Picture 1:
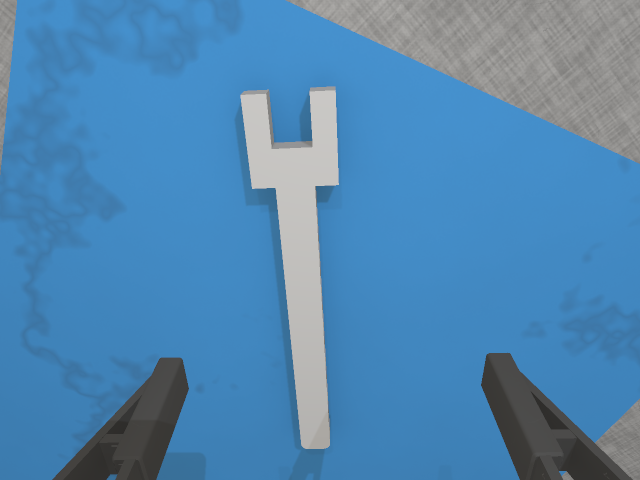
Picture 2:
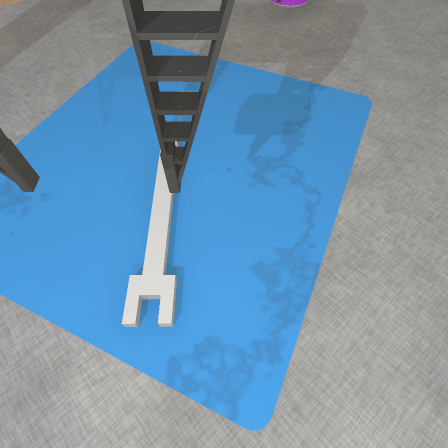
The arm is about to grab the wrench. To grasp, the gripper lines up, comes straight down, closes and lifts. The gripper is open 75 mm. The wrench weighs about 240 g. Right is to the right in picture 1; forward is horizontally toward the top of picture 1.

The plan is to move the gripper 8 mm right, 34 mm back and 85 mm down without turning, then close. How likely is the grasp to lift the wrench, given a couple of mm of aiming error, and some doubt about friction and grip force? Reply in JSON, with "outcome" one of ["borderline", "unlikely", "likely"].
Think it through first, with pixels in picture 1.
Open fingertips: [265, 295] and [430, 293]
Their height above the table: 5 mm
Way in: clear.
The fingers overlap it by 4 mm from their tips.
Width at the pads: 15 mm
Once gripped, the pads press on it head-on.
Weight: about 240 g
Center of mass: [303, 285], 5 mm horizontally from the middle of where it's gripped
The pads can hold that.
Answer: {"outcome": "likely"}
